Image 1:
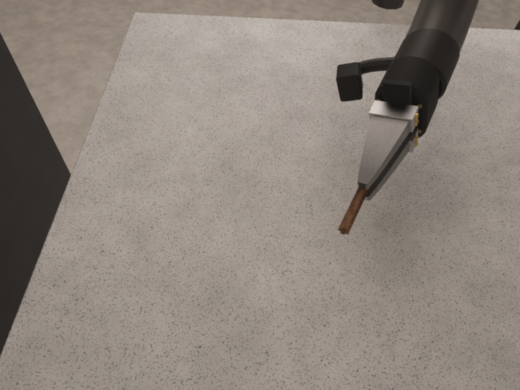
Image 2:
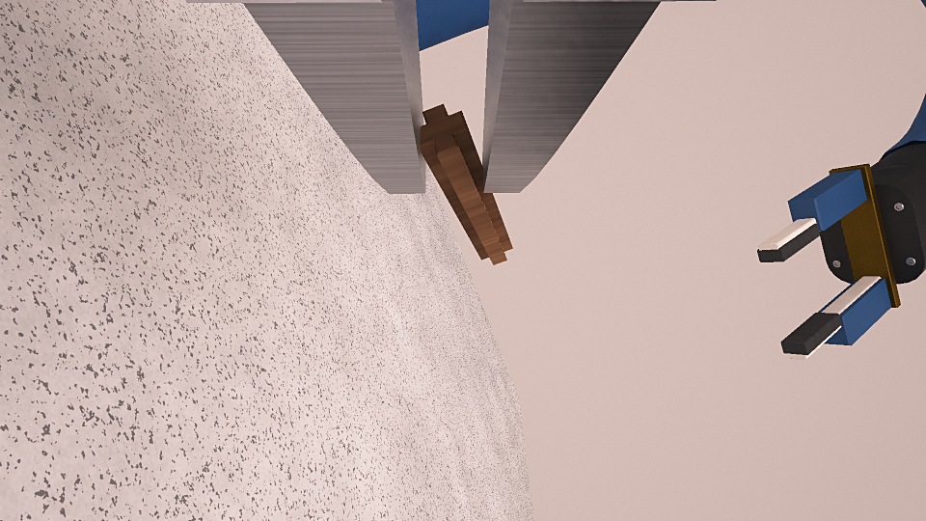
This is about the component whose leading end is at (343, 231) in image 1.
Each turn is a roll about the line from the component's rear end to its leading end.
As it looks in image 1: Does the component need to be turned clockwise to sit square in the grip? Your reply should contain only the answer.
no
